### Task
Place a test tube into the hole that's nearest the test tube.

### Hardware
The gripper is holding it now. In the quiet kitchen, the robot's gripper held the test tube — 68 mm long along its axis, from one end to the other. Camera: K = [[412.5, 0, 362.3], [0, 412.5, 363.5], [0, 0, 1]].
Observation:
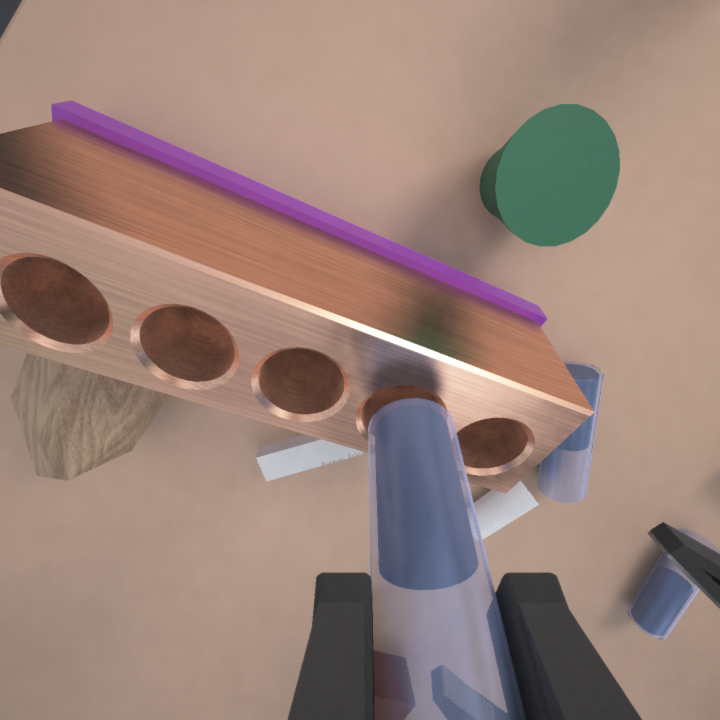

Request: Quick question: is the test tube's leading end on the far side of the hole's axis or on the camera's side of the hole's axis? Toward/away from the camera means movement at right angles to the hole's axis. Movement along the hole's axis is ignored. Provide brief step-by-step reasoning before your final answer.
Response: Tip at (410, 427), hole at (401, 419)
Gap along the axis ≈ 7.8 mm
Pushed straight in, it lands at (408, 407)
Its miss has a component of 11.7 px towards the camera
Scale that way ≈ 2.48 px/mm
Offset = 11.7 / 2.48 = 4.7 mm
So: Camera's side
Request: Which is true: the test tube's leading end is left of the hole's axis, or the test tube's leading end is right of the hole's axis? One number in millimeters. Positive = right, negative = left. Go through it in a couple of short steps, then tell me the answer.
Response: Tip at (410, 427), hole at (401, 419)
Gap along the axis ≈ 7.8 mm
Pushed straight in, it lands at (408, 407)
Its miss has a component of 7.8 px right
Scale that way ≈ 3.47 px/mm
Offset = 7.8 / 3.47 = 2.2 mm
So: +2.2
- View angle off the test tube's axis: 47 degrees
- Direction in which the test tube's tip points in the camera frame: [0.00, -0.61, 0.79]
